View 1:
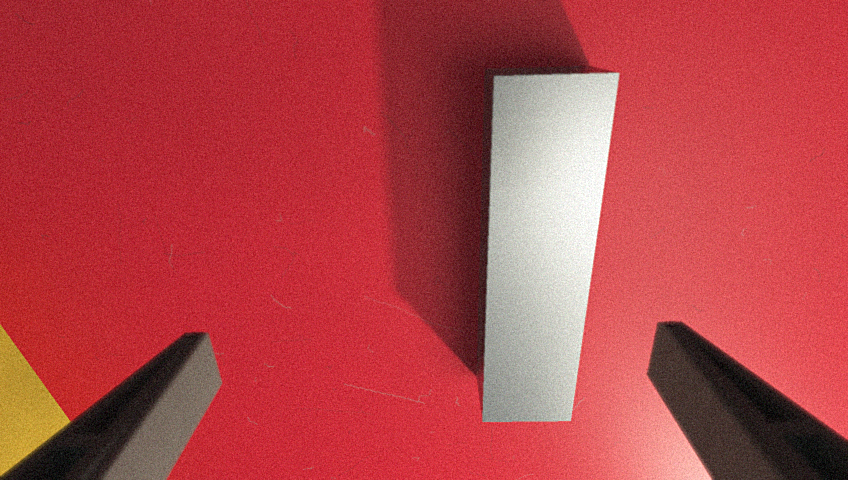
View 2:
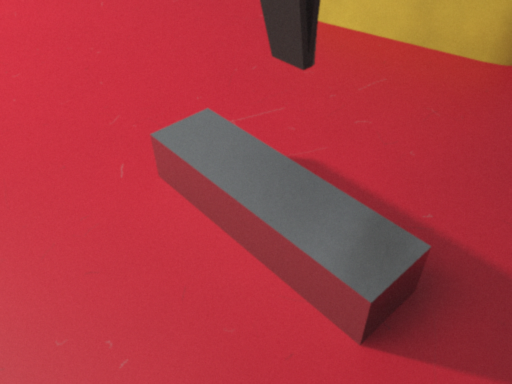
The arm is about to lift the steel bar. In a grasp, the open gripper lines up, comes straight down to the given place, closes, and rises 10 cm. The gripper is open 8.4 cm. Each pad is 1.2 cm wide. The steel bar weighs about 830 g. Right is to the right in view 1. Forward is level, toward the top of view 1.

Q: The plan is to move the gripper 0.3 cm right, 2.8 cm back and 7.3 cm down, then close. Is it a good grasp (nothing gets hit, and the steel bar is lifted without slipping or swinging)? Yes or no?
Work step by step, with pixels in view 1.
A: Open fingertips: (323, 289) and (556, 283)
Their height above the table: 1.3 cm
Way in: a finger hits the steel bar at (564, 316).
Answer: No

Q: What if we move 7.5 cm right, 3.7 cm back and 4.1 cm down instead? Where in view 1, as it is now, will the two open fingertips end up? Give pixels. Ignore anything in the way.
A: (538, 370) and (818, 364)

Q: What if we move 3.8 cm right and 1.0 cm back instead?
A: (409, 400) and (830, 392)

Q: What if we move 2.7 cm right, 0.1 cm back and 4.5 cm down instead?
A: (379, 259) and (678, 251)
